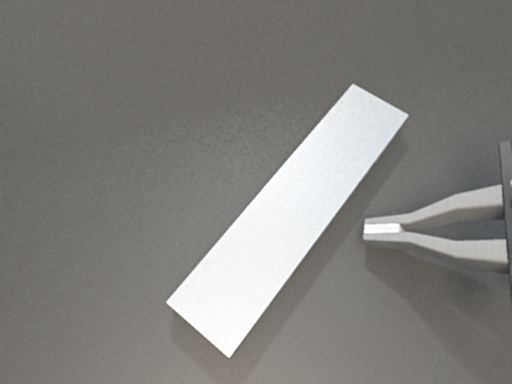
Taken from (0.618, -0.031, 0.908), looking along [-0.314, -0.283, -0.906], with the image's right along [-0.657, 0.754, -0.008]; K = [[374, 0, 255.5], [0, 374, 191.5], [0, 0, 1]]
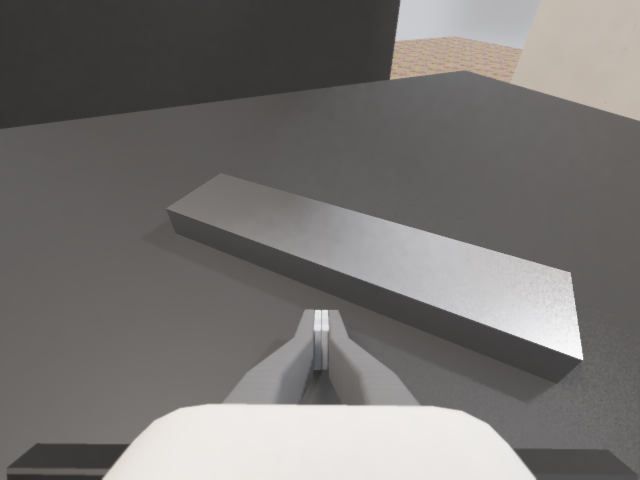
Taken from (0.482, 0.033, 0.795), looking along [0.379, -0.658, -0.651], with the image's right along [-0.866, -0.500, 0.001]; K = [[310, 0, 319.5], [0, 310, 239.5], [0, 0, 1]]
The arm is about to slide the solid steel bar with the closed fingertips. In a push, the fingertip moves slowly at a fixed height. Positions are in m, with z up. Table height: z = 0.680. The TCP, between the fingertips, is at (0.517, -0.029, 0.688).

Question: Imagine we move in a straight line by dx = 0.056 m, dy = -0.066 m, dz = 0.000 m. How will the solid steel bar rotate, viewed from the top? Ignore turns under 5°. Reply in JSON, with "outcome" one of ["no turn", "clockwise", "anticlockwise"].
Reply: {"outcome": "clockwise"}

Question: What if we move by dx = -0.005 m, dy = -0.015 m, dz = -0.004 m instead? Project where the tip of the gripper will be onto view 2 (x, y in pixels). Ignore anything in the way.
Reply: (348, 312)
